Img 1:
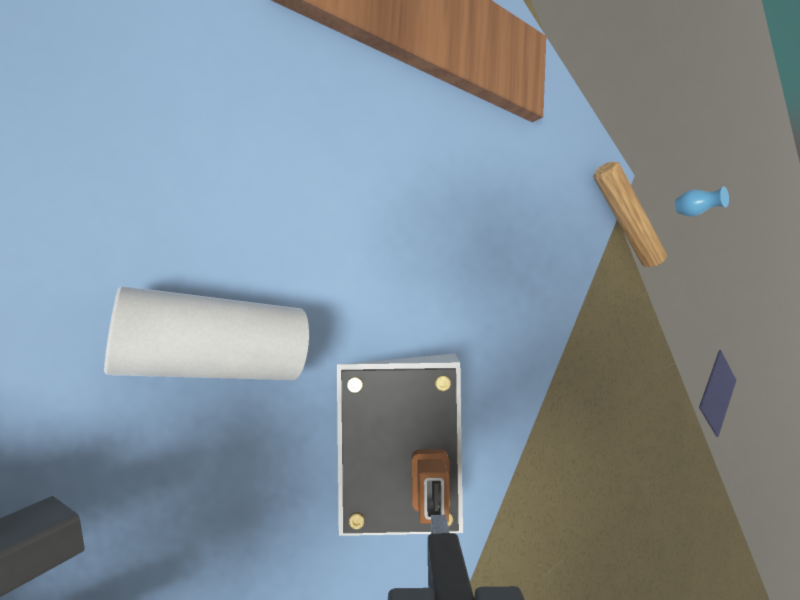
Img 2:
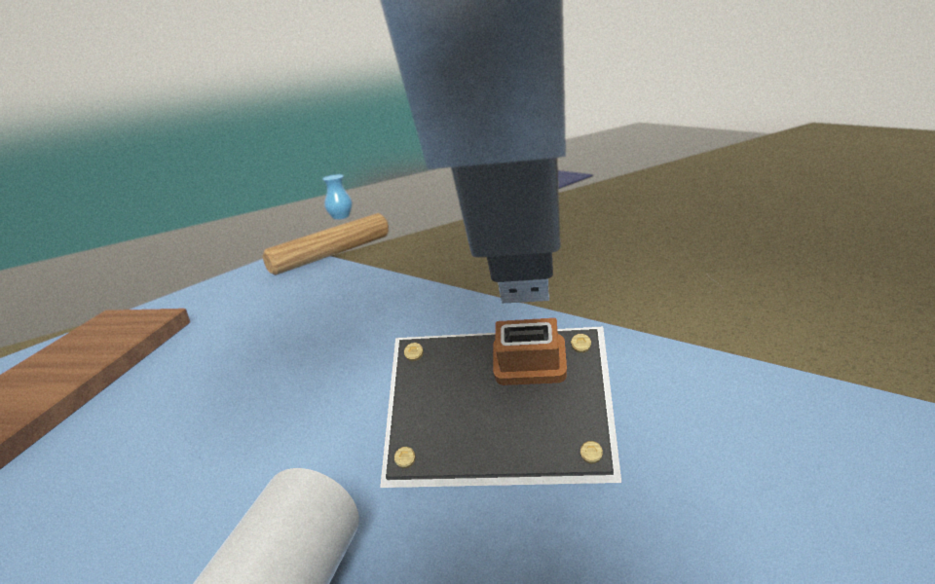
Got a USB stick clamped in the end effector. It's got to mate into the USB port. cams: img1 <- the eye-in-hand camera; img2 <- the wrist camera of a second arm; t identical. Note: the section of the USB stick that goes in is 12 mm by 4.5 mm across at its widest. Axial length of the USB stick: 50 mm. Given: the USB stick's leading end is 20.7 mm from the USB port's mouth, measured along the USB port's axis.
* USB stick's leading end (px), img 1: (438, 534)
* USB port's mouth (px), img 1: (434, 498)
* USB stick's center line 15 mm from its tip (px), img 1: (444, 566)
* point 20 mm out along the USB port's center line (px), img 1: (440, 529)
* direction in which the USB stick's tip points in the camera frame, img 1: [0.00, 0.02, 1.00]
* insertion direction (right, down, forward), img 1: [-0.01, 0.02, 1.00]
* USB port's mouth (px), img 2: (526, 333)
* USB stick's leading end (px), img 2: (525, 295)
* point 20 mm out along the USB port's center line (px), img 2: (520, 294)
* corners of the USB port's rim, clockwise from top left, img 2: (504, 327), (548, 325), (549, 340), (504, 342)
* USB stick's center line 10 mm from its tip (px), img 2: (522, 272)
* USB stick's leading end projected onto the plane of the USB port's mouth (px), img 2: (530, 335)
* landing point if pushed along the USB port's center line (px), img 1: (432, 501)
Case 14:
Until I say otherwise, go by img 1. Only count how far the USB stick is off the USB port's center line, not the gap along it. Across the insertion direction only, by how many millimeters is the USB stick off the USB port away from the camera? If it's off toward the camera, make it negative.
+1.0 mm
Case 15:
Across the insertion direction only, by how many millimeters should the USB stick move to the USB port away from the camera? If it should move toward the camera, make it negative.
-1.0 mm
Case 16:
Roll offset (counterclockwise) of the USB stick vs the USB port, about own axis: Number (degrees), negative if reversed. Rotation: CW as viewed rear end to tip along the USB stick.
0
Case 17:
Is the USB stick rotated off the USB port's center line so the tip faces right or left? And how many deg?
0°
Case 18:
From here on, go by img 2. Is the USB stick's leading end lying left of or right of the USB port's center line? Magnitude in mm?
1.1 mm right
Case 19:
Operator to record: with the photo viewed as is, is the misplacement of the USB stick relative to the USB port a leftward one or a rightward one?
Rightward
